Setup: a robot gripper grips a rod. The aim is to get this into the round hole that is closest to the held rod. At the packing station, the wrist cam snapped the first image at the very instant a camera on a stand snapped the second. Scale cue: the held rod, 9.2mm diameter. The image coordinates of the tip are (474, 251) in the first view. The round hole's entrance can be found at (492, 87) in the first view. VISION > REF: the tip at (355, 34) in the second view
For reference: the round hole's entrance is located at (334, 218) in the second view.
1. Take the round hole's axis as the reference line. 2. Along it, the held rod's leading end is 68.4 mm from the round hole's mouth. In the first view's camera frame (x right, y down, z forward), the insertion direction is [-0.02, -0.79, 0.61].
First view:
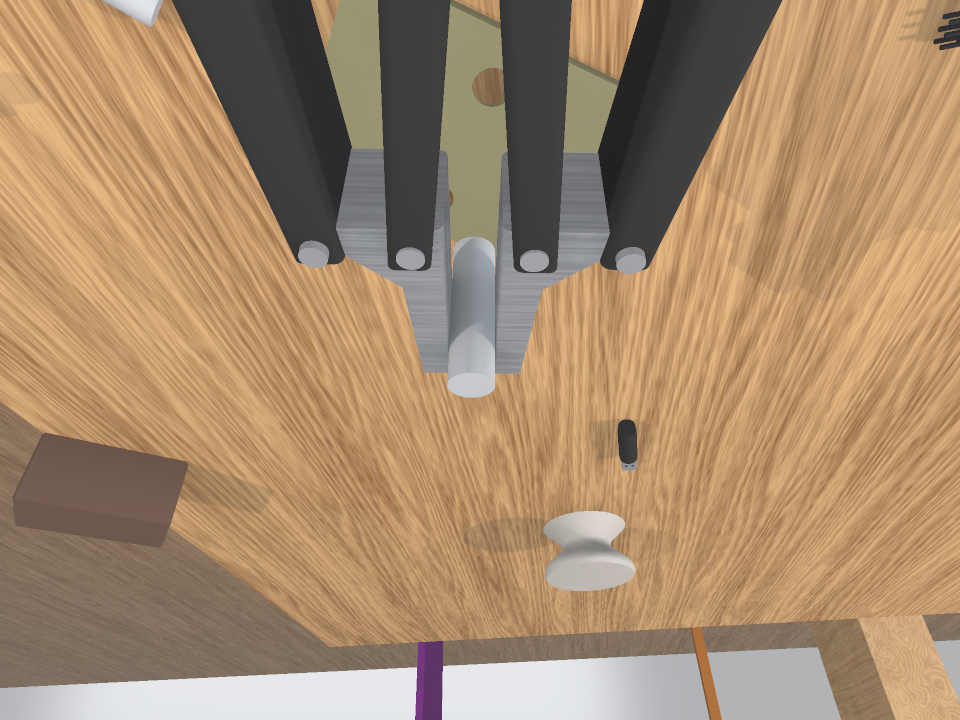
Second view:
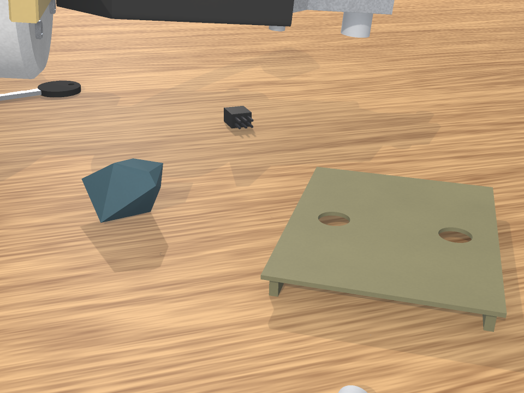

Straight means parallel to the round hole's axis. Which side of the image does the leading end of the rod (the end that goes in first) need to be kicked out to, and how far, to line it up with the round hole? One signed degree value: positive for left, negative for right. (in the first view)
2°

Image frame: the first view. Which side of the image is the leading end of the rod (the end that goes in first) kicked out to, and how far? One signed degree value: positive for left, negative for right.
-2°

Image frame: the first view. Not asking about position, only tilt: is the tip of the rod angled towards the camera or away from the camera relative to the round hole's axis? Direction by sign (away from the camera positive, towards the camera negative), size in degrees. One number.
-4

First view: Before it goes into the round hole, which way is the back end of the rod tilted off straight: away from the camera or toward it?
The back end is tilted 4° away from the camera.
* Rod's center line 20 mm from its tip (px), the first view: (472, 323)
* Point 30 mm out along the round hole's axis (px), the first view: (495, 148)
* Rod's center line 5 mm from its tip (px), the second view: (357, 18)
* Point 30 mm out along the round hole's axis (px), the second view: (339, 141)
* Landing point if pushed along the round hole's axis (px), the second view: (340, 226)
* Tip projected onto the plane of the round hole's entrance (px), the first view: (471, 89)

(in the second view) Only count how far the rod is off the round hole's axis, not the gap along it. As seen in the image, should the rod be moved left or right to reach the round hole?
Left

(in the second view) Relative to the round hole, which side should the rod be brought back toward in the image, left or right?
Left
